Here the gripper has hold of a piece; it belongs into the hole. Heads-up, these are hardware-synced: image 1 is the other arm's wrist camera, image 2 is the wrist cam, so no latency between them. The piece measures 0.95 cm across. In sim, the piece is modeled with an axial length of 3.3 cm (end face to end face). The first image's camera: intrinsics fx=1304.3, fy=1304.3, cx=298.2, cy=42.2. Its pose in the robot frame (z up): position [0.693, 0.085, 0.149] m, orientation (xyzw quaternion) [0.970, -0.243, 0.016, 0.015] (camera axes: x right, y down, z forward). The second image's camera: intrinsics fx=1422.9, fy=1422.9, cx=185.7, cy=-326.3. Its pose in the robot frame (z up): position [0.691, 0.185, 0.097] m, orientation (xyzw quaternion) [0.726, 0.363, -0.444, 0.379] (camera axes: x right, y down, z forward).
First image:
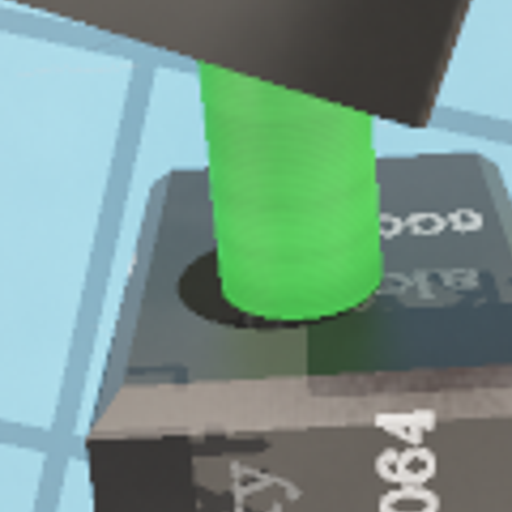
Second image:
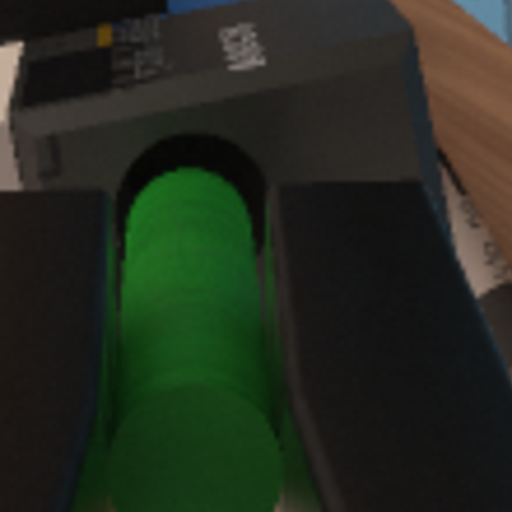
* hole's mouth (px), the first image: x=279, y=277
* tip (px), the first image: x=301, y=276
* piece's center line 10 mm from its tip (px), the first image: x=288, y=120
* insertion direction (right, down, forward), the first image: [0.06, 0.95, 0.29]
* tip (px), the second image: x=188, y=231
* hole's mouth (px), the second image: x=193, y=211
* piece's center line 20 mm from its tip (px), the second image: x=191, y=354
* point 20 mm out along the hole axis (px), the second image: x=211, y=330
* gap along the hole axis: 0.4 mm
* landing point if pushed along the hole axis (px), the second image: x=188, y=229
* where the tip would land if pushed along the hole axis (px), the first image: x=301, y=281

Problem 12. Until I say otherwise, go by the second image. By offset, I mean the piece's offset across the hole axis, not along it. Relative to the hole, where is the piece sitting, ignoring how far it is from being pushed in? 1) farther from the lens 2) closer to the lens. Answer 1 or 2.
1

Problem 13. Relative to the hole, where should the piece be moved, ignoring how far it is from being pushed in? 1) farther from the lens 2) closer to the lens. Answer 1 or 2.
2
